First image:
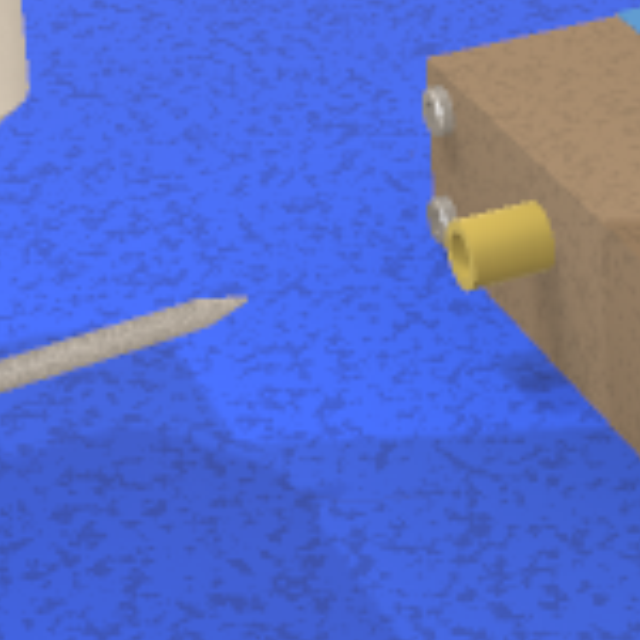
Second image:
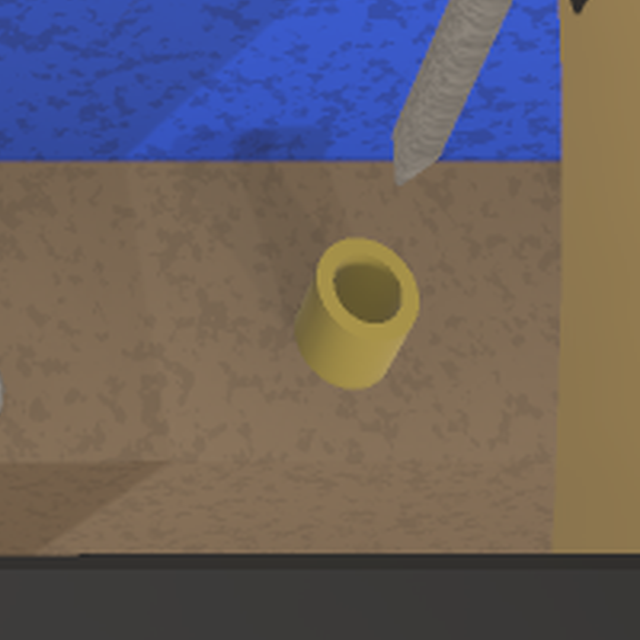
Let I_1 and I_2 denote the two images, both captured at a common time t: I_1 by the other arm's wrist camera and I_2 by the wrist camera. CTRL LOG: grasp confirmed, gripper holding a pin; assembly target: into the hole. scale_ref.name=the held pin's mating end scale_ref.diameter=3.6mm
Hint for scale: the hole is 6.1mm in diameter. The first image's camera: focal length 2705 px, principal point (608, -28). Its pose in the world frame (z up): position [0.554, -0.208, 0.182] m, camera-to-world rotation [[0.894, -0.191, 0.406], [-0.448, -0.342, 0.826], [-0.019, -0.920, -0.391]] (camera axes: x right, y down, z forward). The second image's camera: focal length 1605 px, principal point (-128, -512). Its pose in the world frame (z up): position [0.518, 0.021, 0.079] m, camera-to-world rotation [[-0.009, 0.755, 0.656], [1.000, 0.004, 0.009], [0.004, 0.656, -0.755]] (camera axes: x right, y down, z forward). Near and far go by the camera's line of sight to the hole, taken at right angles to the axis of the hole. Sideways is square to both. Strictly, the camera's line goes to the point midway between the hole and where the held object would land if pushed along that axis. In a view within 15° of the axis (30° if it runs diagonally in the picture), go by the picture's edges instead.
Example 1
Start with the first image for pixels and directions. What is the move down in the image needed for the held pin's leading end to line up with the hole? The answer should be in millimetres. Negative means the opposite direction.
1.3
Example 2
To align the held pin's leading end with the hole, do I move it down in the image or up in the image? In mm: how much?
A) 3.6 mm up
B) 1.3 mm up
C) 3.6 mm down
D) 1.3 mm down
D
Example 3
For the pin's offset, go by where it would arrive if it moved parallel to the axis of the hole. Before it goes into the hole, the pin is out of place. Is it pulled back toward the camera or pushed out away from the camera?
Pulled back
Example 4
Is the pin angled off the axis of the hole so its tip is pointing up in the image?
yes
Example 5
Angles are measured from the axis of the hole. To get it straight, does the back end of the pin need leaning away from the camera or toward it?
Toward the camera
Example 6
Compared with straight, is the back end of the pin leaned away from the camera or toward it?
Away from the camera
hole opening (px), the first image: (460, 256)
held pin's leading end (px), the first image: (246, 299)
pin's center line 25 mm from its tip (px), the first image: (40, 364)
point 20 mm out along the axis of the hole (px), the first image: (309, 294)
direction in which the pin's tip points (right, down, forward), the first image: [0.91, -0.26, 0.32]
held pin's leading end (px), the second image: (398, 182)
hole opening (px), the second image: (367, 288)
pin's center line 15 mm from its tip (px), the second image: (452, 63)
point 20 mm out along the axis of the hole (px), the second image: (419, 184)
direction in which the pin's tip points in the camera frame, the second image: [-0.06, 0.81, 0.58]
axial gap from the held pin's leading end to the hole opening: 29.5 mm
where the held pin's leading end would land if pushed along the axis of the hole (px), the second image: (323, 340)
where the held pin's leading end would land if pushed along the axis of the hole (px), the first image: (475, 241)
